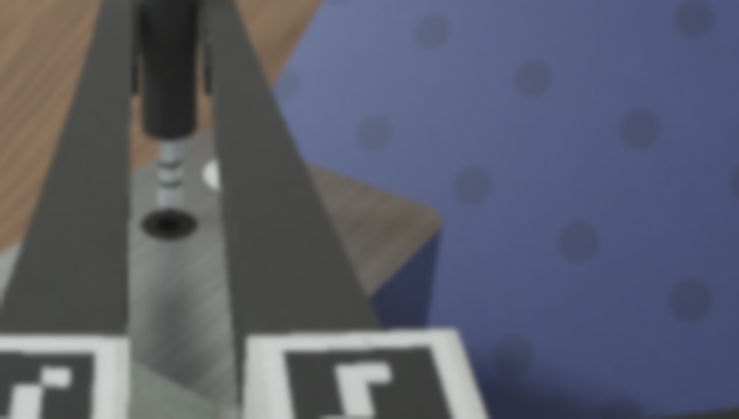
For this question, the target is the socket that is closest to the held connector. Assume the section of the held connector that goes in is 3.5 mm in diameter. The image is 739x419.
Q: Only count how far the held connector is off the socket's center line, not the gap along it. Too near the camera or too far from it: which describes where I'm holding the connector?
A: Too far from it.
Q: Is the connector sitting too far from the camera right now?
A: Yes
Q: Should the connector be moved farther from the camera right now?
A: No
